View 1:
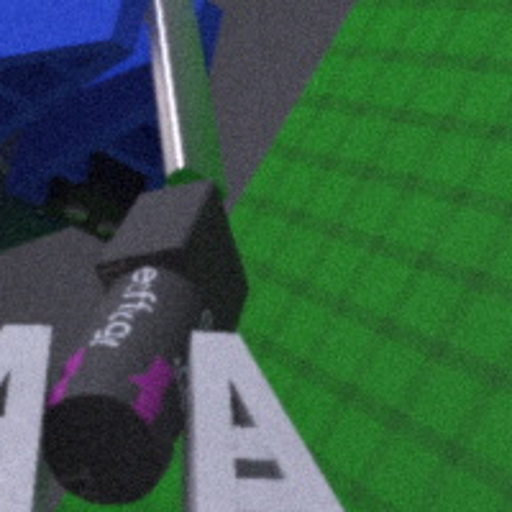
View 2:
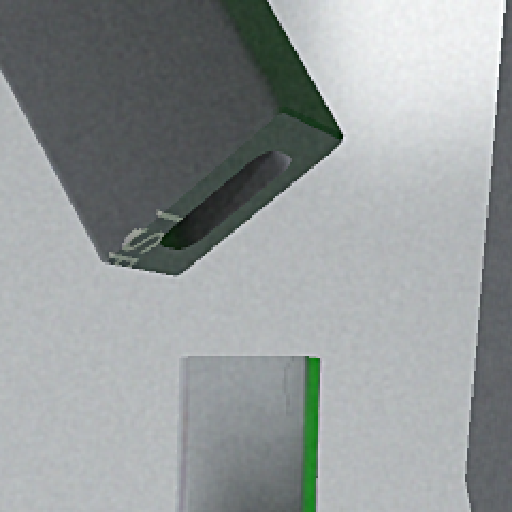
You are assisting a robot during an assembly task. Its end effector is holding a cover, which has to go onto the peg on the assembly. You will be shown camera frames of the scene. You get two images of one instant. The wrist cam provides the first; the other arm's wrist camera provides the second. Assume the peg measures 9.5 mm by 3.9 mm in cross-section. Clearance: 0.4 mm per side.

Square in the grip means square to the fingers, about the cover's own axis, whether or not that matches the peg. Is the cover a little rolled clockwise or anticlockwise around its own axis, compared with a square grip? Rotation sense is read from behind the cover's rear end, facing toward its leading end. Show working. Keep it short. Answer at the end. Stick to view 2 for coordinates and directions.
Across its leading end, its midline runs from [140, 272] to [318, 124]
Square in the fingers, that would run from [166, 272] to [292, 121]
So it's rolled about 21° anticlockwise
=> Anticlockwise

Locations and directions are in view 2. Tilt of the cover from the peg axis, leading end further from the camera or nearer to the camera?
Nearer

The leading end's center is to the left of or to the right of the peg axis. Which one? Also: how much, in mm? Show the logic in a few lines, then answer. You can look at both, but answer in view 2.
Leading end at [224, 202], peg at [250, 362]
Gap along the axis ≈ 10.8 mm
Pushed straight on, it lands at [219, 361]
Its miss has a component of 30.2 px to the left
Scale that way ≈ 14.76 px/mm
Offset = 30.2 / 14.76 = 2.0 mm
=> Left, 2.0 mm

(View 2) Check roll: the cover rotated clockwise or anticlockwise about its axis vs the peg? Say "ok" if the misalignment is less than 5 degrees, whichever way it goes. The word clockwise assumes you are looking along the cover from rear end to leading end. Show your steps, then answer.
Across its leading end, its midline runs from [140, 272] to [318, 124]
Matched to the peg, that would run from [121, 261] to [330, 142]
So it's rolled about 25° clockwise
=> Clockwise

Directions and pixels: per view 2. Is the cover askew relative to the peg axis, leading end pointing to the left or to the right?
Right

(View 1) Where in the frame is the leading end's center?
[194, 242]

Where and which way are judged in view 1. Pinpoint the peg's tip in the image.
[196, 187]

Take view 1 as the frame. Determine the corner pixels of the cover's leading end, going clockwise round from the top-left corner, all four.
[137, 194], [215, 176], [251, 290], [175, 304]

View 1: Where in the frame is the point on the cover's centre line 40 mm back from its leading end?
[113, 419]

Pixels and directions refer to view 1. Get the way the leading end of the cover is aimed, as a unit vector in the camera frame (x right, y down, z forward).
[0.25, -0.36, 0.90]

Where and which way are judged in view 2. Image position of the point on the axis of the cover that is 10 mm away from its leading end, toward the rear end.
[158, 81]

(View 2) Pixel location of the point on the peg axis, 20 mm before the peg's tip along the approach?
[259, 65]

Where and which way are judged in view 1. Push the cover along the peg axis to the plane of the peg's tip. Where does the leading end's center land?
[186, 181]
